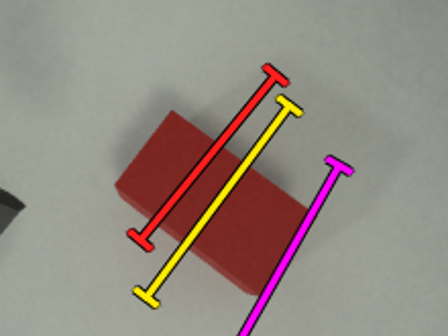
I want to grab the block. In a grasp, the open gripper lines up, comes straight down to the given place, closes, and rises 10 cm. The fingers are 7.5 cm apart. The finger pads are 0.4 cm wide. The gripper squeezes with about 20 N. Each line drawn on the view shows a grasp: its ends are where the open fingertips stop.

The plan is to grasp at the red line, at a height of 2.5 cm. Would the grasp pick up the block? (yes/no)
yes
